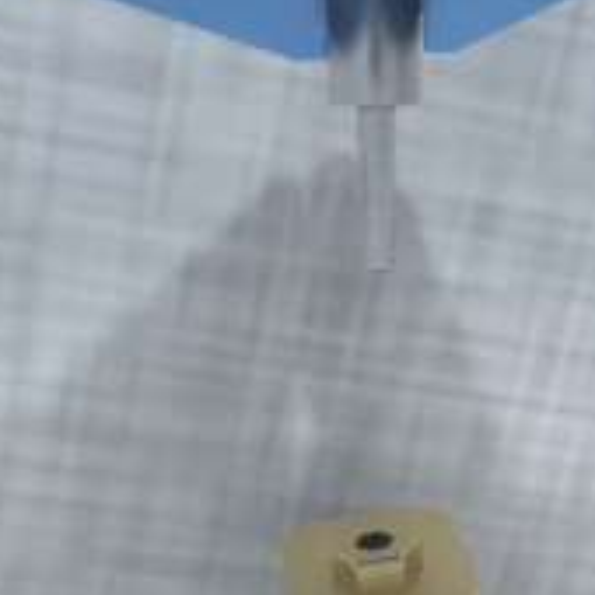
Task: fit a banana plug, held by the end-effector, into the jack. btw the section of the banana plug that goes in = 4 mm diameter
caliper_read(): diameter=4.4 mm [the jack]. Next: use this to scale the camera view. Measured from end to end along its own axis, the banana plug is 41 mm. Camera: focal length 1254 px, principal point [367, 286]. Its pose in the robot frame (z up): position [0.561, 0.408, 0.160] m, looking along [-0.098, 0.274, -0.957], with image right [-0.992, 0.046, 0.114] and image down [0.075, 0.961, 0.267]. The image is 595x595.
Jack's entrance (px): [374, 541]
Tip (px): [380, 270]
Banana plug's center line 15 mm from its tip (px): [376, 131]
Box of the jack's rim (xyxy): [355, 532, 393, 551]
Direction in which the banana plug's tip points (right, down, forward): [0.03, 0.97, 0.24]
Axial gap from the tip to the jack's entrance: 32.1 mm
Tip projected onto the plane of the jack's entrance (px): [409, 538]
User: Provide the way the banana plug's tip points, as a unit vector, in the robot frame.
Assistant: [0.02, 1.00, 0.04]
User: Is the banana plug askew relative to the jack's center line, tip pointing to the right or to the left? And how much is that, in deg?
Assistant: 4.5° left
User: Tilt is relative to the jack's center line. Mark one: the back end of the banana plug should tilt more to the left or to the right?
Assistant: left
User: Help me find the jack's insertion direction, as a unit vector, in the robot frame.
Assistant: [-0.06, 1.00, 0.00]
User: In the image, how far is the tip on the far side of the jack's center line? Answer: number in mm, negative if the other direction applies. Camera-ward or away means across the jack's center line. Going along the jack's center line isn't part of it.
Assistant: -0.2
